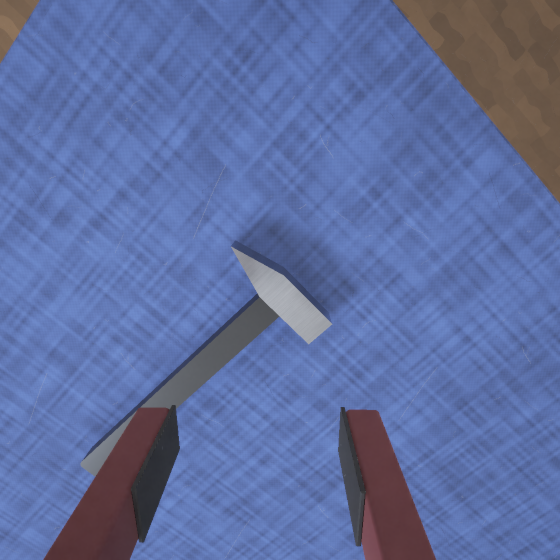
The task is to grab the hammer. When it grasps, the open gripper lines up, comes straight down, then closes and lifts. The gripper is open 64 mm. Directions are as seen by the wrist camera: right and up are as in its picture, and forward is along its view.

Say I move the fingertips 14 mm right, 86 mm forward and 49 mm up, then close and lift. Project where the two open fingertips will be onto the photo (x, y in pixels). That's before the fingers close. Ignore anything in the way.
(238, 295) and (338, 295)

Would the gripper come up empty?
No.

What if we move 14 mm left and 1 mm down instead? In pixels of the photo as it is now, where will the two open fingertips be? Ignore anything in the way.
(143, 430) and (303, 432)

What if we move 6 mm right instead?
(193, 427) and (354, 428)

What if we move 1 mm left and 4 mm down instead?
(176, 436) and (337, 438)

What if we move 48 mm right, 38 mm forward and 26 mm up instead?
(295, 345) and (422, 346)
